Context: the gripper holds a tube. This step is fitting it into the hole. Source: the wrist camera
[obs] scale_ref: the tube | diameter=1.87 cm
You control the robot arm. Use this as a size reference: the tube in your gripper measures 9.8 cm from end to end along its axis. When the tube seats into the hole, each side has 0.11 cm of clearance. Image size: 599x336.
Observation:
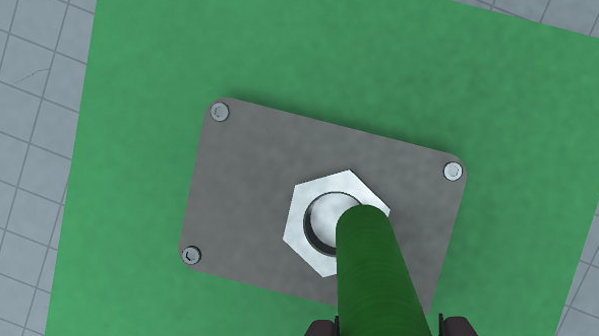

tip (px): [363, 231]
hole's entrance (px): [336, 224]
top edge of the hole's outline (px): [335, 193]
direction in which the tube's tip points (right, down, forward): [-0.05, -0.32, 0.95]
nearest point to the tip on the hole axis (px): [335, 225]
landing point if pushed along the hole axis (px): [363, 230]
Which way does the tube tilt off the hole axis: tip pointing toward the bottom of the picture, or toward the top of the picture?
up
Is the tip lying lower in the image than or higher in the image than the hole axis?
lower
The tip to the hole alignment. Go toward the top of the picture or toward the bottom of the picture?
up
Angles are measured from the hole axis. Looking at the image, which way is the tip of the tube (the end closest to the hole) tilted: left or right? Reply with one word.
left
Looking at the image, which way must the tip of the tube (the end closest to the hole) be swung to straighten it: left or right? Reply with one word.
right
